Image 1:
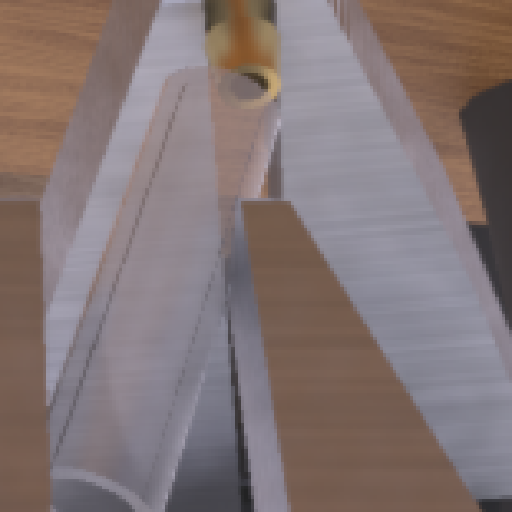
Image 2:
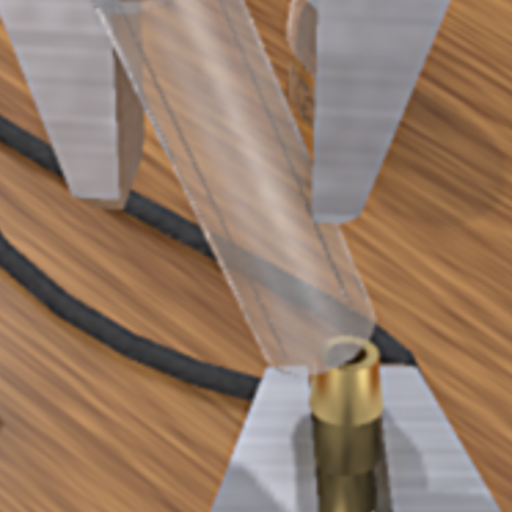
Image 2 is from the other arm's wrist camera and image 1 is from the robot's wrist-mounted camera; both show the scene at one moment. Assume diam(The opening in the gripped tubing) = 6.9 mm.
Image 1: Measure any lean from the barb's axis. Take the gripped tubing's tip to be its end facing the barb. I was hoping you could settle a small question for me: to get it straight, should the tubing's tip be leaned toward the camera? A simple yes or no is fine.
No

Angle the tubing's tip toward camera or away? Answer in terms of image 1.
away

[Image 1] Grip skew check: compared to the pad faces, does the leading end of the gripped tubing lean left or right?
Right

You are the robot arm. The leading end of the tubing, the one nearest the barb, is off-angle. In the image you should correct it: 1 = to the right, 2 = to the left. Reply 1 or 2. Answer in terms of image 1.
2

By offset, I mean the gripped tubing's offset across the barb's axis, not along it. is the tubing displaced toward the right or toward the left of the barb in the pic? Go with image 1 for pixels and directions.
toward the left
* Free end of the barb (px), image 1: (249, 86)
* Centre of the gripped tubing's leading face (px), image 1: (221, 103)
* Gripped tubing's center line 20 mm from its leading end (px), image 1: (154, 308)
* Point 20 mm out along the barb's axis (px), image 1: (279, 275)
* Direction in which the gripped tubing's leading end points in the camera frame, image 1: [0.34, -0.71, 0.62]
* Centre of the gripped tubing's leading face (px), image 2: (319, 334)
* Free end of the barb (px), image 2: (348, 353)
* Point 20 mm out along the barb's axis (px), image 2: (357, 142)
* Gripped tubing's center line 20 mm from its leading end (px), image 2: (236, 150)
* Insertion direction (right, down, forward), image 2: [0.01, 0.87, 0.49]
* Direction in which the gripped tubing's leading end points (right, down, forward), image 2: [0.36, 0.75, 0.55]
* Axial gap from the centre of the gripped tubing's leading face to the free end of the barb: 1.8 mm
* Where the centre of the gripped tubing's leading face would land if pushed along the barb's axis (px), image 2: (318, 352)
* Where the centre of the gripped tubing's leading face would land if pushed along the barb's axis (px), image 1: (219, 88)
